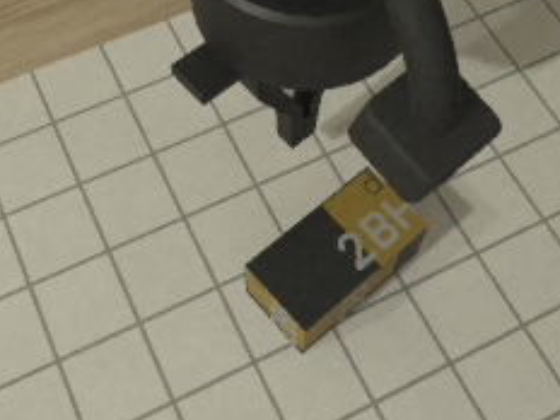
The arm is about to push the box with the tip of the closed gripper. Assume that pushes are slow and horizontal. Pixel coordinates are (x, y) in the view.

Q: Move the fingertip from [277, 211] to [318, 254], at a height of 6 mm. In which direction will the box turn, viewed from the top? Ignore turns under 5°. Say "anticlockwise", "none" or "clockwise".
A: none
